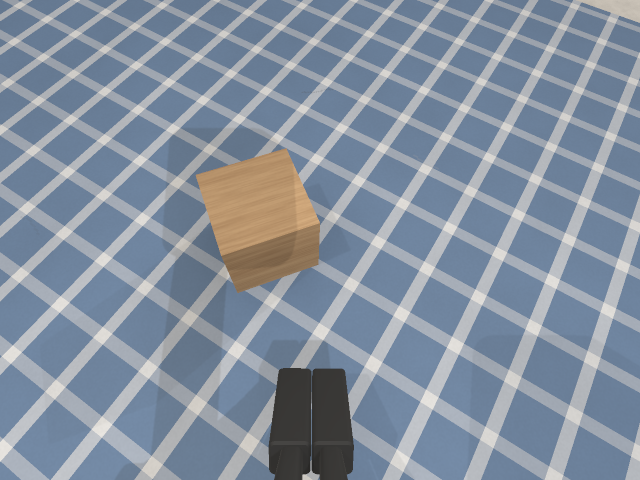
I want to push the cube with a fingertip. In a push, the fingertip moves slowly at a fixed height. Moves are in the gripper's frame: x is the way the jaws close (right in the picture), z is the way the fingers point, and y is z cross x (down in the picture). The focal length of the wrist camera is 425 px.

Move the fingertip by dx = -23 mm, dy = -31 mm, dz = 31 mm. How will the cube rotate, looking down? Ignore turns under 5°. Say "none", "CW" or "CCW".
CW

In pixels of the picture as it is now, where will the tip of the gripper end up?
(240, 233)

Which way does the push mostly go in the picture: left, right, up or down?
up

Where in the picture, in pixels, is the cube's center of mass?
(261, 222)

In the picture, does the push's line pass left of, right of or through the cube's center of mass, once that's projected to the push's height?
Left of it
